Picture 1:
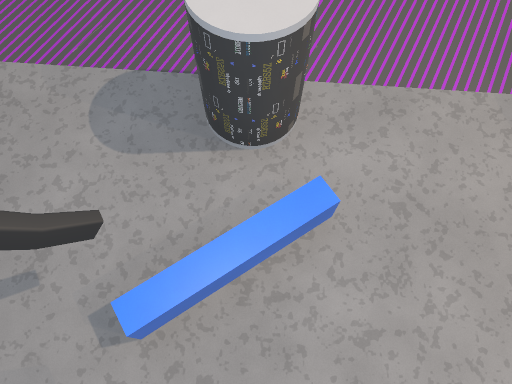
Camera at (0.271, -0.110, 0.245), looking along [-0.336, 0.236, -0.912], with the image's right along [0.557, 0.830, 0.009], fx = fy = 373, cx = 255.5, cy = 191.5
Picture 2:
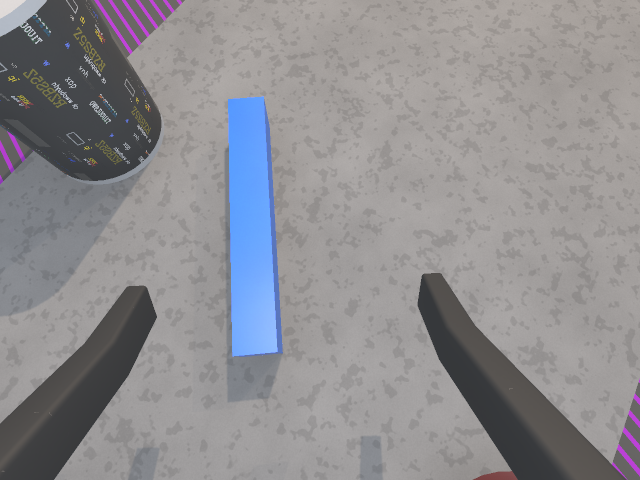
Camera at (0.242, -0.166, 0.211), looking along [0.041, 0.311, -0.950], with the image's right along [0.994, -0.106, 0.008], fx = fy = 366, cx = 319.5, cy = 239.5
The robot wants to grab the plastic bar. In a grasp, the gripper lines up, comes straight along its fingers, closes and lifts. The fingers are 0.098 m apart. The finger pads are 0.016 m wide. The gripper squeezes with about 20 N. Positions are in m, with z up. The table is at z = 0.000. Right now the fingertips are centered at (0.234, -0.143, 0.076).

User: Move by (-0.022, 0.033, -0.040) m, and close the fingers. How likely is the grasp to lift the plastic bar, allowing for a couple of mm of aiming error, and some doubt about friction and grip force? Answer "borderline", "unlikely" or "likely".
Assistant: unlikely

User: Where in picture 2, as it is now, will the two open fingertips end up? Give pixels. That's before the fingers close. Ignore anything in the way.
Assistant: (144, 252) and (342, 244)

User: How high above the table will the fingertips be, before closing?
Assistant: 0.037 m
